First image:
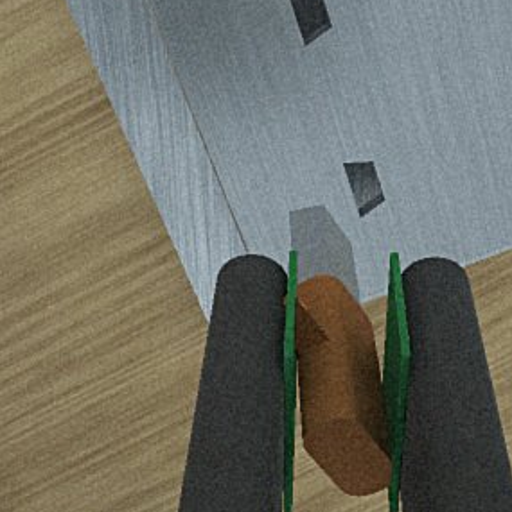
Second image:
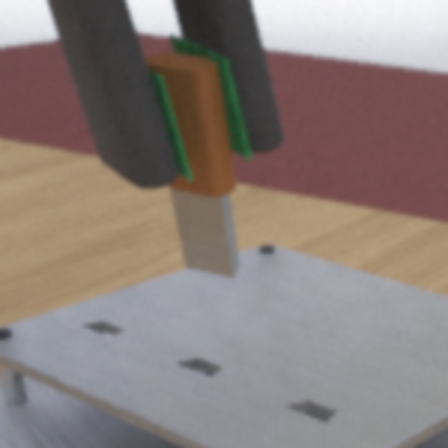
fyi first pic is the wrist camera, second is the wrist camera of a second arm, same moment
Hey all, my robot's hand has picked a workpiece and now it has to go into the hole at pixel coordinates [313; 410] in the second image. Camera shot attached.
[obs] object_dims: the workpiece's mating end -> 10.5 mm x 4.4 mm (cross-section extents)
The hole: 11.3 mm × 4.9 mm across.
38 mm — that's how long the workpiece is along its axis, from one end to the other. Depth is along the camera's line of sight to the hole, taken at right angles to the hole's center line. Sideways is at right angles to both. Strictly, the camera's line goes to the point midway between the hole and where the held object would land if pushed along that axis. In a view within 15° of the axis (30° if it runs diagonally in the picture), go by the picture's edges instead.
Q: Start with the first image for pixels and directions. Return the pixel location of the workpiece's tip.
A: (323,229)
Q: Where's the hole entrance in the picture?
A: (365,186)
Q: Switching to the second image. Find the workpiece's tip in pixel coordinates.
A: (216,268)
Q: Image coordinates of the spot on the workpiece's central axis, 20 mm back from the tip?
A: (198,165)
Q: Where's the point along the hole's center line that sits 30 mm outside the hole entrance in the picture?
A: (304,266)
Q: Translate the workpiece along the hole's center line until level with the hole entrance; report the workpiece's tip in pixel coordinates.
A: (231,408)
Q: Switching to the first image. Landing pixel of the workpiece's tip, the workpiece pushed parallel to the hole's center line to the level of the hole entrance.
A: (288,138)
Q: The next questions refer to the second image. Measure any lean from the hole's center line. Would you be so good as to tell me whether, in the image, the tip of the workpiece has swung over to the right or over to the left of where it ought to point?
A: It has swung 3.1° over to the right.
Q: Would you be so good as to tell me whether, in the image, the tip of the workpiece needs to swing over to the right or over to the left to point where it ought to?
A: It needs to swing 3.1° over to the left.
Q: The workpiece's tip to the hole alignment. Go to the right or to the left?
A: Right
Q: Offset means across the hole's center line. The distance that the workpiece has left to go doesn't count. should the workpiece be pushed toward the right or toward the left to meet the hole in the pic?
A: toward the right
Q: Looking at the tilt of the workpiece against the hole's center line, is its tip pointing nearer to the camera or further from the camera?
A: Further
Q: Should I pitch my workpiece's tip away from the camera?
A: No.
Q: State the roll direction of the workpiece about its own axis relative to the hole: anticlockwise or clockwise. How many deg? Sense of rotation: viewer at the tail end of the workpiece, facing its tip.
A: 13.9° anticlockwise
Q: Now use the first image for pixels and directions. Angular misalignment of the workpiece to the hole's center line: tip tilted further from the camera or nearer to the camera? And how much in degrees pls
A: 3.9° nearer
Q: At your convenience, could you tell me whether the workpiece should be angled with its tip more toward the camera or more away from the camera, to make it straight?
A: Away
